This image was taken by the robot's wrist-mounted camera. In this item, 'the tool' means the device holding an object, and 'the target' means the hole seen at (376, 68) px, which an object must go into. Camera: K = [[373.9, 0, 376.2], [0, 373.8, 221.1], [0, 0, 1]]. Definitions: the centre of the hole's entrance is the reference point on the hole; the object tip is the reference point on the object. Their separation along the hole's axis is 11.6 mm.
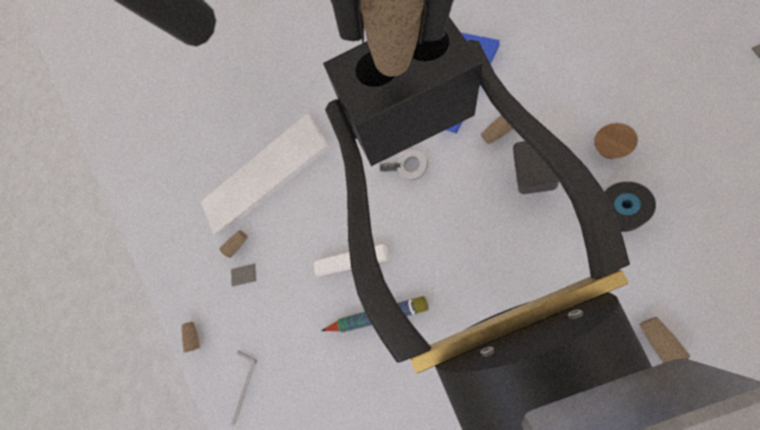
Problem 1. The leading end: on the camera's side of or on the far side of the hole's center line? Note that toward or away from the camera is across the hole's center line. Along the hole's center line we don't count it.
Camera's side
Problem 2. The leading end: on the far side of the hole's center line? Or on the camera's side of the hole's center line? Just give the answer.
Camera's side
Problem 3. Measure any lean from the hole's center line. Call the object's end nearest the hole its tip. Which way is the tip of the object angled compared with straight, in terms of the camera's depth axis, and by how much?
Away from the camera, 14°
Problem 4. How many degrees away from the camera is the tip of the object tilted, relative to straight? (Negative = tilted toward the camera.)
14°
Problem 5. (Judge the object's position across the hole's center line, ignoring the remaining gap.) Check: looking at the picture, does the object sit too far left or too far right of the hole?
Too far right
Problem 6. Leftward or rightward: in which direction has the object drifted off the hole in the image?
Rightward
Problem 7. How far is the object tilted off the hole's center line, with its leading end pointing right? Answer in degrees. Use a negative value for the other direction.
-4
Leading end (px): (392, 58)
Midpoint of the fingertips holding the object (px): (391, 35)
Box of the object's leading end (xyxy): [374, 40, 410, 76]
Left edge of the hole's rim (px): (355, 73)
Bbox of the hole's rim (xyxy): [355, 50, 398, 86]
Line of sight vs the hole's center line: 41°
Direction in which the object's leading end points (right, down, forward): [0.05, 0.07, 1.00]
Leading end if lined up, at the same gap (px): (371, 47)
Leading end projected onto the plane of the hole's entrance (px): (395, 78)
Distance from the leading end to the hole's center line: 10 mm
